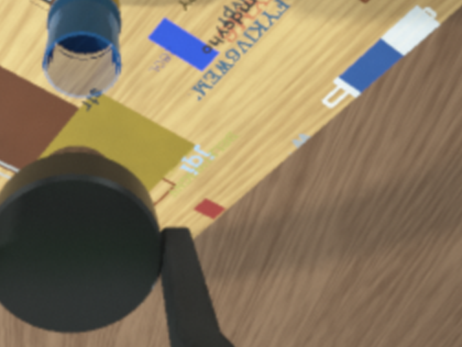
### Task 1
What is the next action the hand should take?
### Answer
Swing the gripped component's back end 15° away from the camera, pivoting on its leading end. Then push it straight in.
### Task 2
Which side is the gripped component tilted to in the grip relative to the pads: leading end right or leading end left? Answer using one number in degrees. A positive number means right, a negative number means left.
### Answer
-1
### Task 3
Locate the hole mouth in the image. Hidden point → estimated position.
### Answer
[82, 66]
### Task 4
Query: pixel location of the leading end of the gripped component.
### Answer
[76, 182]
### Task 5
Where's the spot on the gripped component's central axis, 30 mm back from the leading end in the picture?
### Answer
[73, 250]
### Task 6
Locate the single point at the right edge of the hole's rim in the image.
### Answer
[117, 67]
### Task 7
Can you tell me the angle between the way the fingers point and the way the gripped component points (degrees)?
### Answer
15°
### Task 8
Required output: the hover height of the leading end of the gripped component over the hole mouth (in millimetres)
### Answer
67.7 mm
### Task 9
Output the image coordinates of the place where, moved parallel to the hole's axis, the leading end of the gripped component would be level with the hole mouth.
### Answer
[82, 66]
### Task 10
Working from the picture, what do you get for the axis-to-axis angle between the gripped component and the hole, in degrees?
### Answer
15°
